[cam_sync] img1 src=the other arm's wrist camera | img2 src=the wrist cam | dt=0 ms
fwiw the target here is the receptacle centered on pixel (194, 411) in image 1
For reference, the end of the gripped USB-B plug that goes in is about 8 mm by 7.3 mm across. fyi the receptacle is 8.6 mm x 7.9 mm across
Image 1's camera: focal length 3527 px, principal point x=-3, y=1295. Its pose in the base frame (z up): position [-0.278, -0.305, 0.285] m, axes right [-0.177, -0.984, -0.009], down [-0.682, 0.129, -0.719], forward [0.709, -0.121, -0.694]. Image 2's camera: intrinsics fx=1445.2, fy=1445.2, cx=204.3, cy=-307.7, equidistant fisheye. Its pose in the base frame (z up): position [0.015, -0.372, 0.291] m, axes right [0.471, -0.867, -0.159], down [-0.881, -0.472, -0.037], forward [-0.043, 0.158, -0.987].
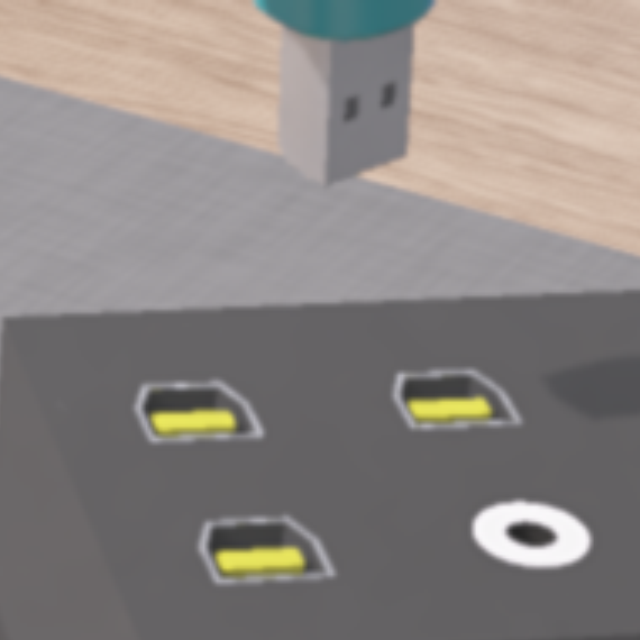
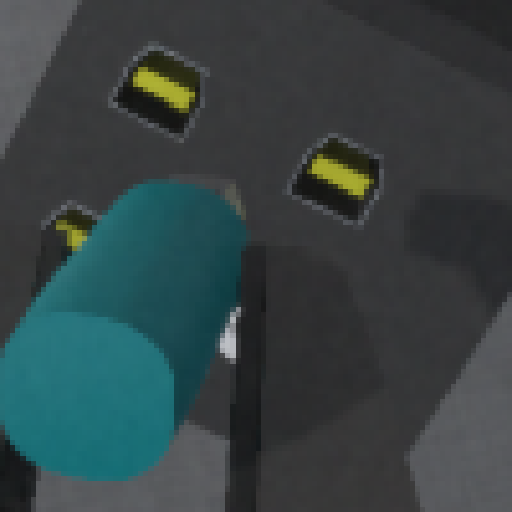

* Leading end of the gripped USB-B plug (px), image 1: x=336, y=155
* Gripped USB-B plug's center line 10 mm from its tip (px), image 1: x=341, y=28
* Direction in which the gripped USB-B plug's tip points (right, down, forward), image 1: [0.03, 0.72, 0.70]
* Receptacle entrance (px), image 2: x=162, y=90
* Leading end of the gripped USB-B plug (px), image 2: x=200, y=211
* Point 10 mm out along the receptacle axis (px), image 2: x=150, y=115
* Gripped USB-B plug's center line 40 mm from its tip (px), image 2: x=95, y=382
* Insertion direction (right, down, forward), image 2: [0.09, 0.00, 1.00]
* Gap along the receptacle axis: 22 mm
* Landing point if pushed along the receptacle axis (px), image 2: x=220, y=141
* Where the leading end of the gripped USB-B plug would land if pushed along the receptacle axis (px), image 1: x=300, y=420
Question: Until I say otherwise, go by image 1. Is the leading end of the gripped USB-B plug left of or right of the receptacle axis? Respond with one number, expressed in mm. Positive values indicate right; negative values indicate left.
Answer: 9
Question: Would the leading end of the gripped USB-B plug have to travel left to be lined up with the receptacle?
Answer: Yes
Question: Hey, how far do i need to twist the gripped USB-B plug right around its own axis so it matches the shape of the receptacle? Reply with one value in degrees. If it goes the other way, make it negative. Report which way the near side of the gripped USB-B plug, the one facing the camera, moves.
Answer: -23
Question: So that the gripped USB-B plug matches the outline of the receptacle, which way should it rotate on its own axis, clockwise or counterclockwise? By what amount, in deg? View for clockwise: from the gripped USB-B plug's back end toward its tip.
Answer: Clockwise, 23 deg
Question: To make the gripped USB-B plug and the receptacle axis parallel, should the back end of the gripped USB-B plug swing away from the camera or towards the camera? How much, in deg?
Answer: Away, 2 deg
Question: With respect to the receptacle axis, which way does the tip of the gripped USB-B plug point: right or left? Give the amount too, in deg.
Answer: Right, 5 deg
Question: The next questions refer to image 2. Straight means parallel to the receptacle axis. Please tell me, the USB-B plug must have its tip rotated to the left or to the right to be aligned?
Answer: To the left.
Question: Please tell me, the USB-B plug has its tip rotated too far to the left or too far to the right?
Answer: Too far to the right.
